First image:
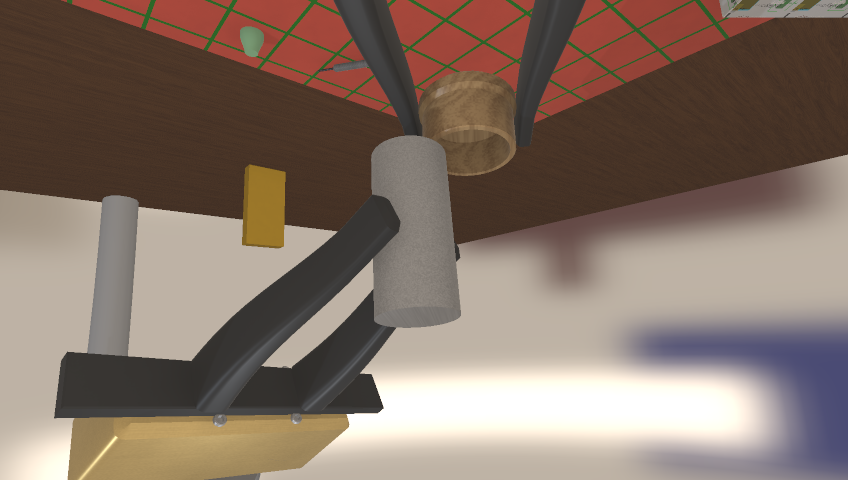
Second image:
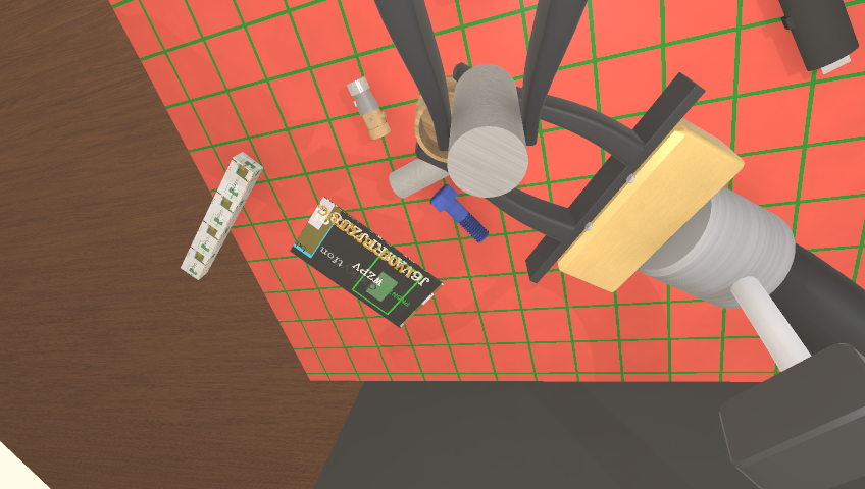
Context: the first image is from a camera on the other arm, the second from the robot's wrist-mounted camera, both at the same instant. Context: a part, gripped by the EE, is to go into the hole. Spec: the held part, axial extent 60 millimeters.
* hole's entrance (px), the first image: [469, 153]
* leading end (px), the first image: [408, 158]
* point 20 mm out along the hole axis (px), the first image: [471, 201]
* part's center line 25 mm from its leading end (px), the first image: [412, 218]
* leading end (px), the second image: [485, 95]
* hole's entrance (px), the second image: [450, 129]
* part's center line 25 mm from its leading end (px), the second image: [485, 120]
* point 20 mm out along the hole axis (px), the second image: [448, 146]
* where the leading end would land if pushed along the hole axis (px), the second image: [485, 93]
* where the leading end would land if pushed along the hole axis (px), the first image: [408, 149]
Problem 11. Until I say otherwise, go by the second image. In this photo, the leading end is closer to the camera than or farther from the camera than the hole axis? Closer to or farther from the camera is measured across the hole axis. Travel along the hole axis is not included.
closer
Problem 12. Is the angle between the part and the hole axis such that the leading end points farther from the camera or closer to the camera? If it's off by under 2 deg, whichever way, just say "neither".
closer
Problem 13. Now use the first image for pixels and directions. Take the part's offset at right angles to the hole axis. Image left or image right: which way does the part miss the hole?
Image left
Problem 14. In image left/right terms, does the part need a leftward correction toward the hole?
No
